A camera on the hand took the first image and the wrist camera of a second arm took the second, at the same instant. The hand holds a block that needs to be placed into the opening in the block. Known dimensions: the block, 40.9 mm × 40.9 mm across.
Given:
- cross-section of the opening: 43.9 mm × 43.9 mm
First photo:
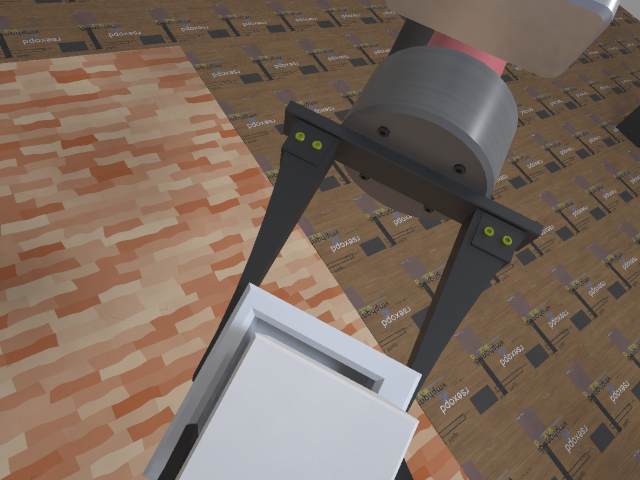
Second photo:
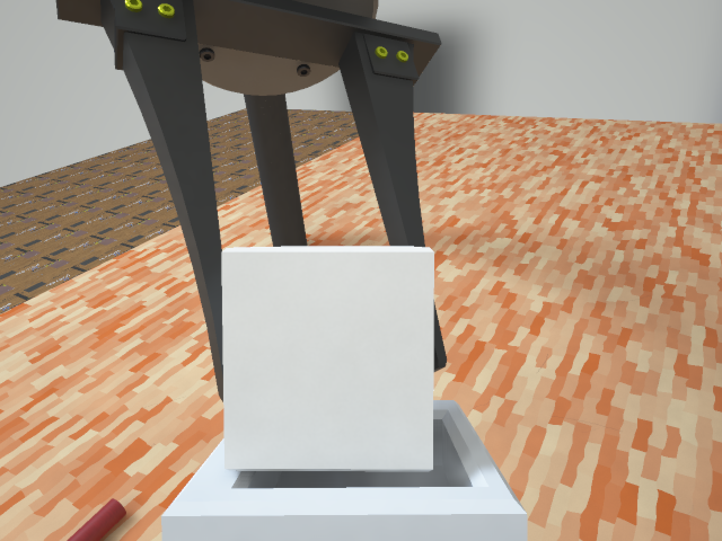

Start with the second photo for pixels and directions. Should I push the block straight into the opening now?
No. Move the block 6 mm right and 2 mm toward the camera. Then guide it straight in.
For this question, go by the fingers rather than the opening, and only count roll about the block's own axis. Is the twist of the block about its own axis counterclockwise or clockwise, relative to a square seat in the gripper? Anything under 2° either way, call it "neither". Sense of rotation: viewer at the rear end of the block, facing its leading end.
clockwise
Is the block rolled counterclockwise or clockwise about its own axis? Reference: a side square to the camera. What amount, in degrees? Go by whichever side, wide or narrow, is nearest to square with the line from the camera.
clockwise, 4°
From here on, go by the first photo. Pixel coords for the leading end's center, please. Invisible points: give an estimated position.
(296, 428)
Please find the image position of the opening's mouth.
(281, 413)
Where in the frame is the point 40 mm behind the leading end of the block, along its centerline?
(292, 461)
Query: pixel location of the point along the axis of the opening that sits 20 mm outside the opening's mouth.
(277, 426)
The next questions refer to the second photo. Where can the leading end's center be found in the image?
(334, 434)
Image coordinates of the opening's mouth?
(360, 441)
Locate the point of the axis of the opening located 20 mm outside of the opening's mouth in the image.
(359, 355)
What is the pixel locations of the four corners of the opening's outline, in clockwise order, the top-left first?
(282, 413), (441, 411), (475, 481), (244, 483)
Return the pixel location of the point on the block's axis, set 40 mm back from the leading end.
(334, 264)
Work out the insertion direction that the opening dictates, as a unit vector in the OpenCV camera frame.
[0.02, 1.00, 0.02]
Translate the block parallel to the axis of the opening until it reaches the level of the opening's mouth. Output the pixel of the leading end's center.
(334, 439)
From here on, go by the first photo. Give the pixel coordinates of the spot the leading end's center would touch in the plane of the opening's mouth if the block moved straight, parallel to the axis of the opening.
(296, 427)
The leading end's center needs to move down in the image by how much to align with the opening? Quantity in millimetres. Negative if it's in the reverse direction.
-4
